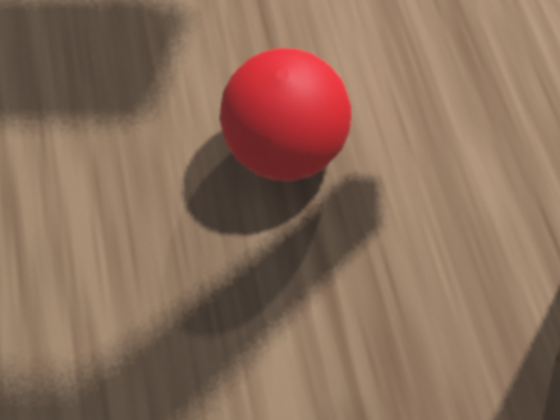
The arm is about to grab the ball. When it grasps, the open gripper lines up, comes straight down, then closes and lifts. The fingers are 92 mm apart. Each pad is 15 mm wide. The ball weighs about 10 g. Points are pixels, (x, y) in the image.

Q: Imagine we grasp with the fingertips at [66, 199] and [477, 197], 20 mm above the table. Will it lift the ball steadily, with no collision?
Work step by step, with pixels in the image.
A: Way in: clear.
Between the pads: nothing. They close 3 mm to the side of it.
Answer: No
